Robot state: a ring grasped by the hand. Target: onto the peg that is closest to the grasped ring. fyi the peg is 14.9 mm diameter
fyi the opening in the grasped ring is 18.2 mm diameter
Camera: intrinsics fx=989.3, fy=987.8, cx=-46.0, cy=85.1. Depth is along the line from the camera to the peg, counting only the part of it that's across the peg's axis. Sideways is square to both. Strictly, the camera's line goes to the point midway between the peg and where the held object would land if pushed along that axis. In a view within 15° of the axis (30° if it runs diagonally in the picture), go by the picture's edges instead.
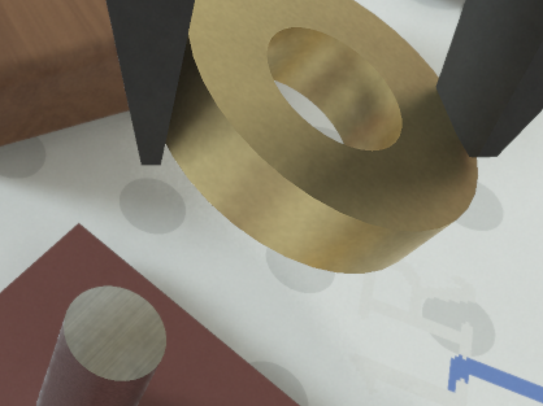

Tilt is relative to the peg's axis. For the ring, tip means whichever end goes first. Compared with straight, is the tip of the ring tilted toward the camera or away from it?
The tip is tilted 9° toward the camera.
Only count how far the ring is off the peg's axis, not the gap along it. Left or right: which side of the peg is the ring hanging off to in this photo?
right
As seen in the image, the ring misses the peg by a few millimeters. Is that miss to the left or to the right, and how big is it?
To the right, 9 mm
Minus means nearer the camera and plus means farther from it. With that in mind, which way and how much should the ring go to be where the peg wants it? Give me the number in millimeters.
-15 mm
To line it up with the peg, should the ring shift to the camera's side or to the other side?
the camera's side
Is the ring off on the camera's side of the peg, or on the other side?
the other side
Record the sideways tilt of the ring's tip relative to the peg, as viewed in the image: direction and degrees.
Left, 15°
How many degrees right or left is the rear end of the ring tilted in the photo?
15° right.
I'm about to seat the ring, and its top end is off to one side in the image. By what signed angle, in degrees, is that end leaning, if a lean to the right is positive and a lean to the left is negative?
15°
